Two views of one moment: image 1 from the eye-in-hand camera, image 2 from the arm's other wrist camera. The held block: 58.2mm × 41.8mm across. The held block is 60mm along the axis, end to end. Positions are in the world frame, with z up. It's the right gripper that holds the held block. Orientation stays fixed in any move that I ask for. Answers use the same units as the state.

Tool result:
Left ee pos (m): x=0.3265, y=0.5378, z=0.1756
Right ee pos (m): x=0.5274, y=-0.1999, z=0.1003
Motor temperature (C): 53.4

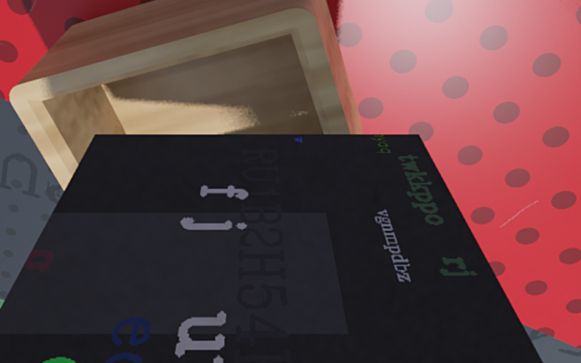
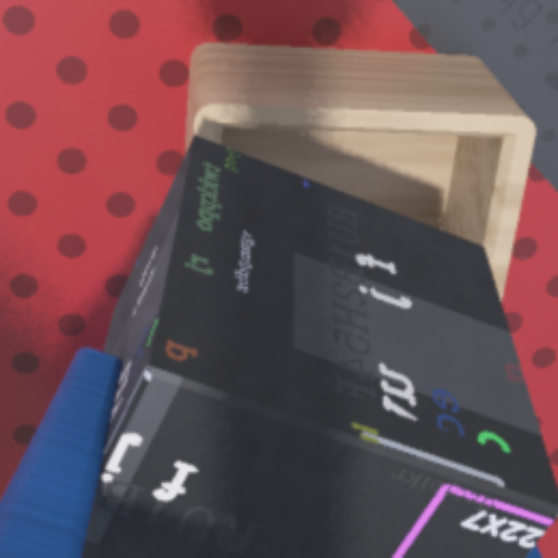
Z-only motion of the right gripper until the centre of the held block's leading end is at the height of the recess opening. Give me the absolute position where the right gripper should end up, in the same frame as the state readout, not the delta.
x=0.5274, y=-0.1999, z=0.0756
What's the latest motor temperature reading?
53.4 C
